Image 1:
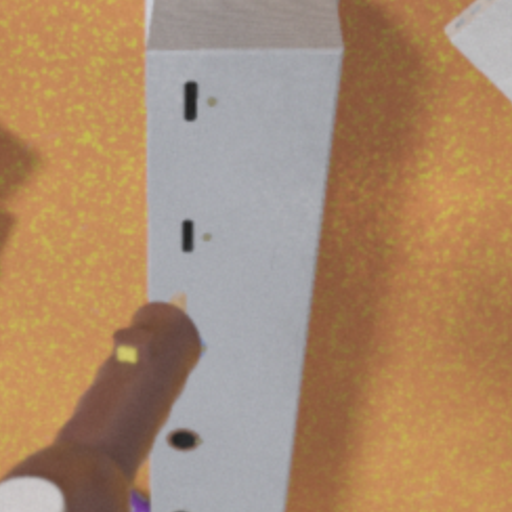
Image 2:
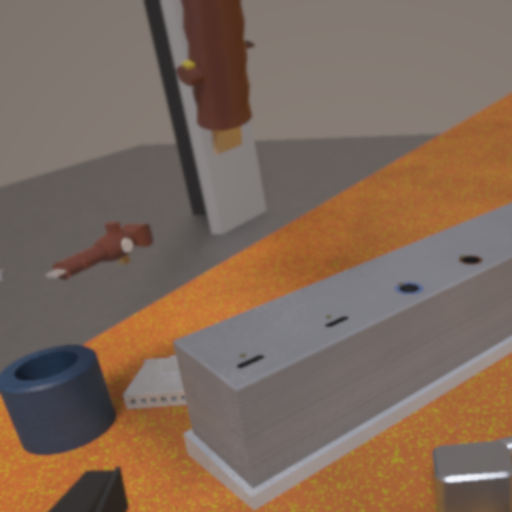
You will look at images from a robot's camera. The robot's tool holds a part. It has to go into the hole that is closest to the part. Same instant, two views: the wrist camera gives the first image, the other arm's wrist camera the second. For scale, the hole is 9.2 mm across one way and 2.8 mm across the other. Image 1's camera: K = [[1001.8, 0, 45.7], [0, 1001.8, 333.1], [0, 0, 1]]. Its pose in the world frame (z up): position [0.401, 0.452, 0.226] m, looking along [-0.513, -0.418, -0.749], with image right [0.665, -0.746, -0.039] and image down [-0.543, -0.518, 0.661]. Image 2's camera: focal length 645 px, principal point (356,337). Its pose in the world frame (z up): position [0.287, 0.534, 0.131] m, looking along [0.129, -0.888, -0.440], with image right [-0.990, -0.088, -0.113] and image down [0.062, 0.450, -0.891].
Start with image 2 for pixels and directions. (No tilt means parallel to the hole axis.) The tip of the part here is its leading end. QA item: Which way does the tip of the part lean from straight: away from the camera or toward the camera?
The tip leans 17° away from the camera.

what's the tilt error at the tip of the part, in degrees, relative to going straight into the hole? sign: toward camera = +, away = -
-17°

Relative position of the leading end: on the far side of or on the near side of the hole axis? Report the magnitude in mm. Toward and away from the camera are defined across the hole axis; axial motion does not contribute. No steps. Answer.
Far side, 2.2 mm

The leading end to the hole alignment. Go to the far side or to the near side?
Near side

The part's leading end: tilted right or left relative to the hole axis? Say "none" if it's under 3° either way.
none

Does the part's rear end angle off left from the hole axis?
No

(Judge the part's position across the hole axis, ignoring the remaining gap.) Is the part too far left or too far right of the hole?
right

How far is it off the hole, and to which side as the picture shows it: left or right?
2.4 mm to the right
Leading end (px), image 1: (180,313)
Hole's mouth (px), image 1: (190,101)
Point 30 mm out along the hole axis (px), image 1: (184,183)
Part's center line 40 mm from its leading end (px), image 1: (84,477)
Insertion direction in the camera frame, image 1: [0.14, -0.66, 0.74]
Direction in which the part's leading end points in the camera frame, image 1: [0.40, -0.54, 0.74]
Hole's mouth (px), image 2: (250,361)
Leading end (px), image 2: (227,147)
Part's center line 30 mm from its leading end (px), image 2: (214,23)
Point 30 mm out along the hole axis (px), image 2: (236,268)
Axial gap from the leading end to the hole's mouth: 61.8 mm
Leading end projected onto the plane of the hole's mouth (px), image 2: (258,356)
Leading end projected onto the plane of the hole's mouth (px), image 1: (194,115)
